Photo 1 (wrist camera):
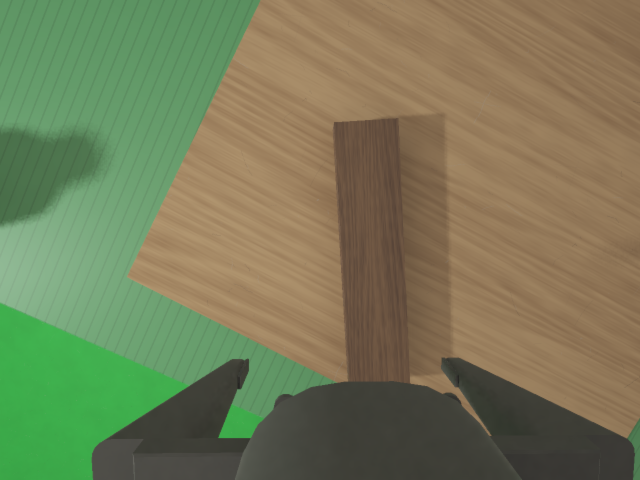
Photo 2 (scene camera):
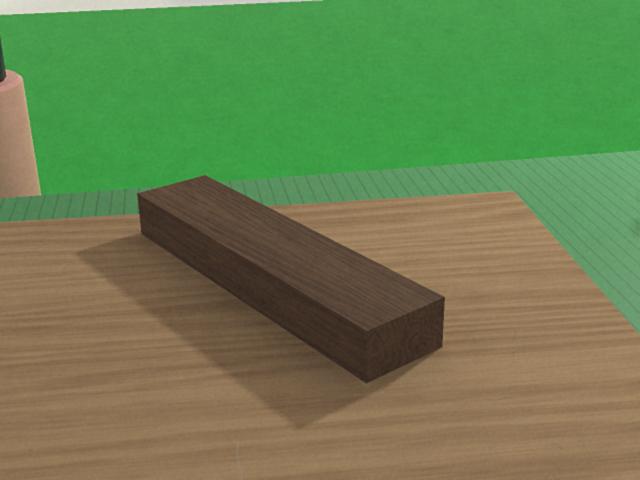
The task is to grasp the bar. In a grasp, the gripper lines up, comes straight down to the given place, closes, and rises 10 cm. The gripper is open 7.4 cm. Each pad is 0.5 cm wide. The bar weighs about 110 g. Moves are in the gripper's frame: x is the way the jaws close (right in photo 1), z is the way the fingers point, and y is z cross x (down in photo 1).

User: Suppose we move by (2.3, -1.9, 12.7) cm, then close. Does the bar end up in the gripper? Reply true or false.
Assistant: true
